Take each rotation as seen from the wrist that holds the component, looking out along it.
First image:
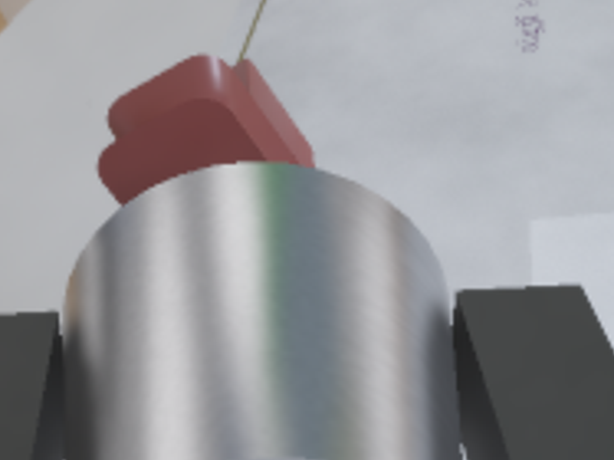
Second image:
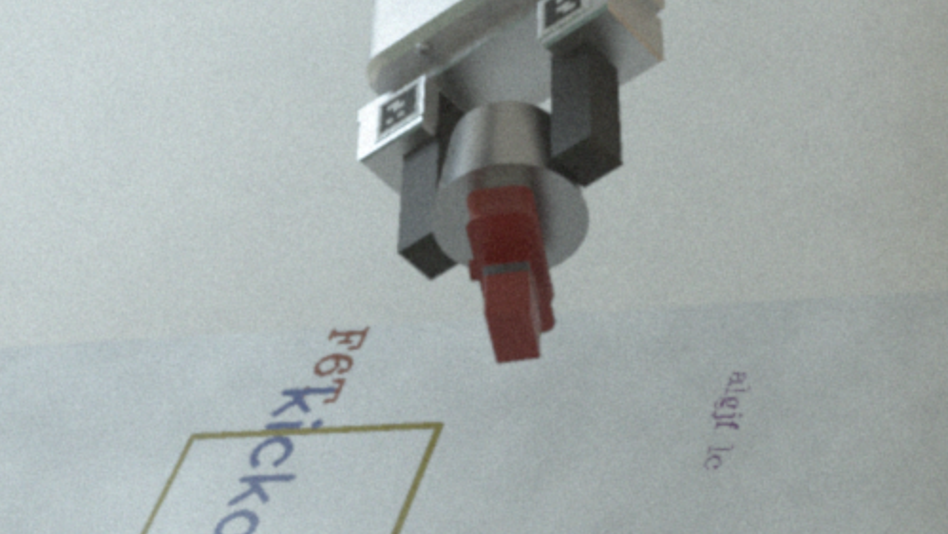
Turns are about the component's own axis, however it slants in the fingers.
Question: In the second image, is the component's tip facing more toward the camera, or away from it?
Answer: toward
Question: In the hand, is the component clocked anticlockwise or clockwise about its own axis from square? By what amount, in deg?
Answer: anticlockwise, 30°
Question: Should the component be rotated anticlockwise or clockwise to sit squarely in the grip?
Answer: clockwise
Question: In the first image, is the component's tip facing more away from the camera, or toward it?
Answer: away
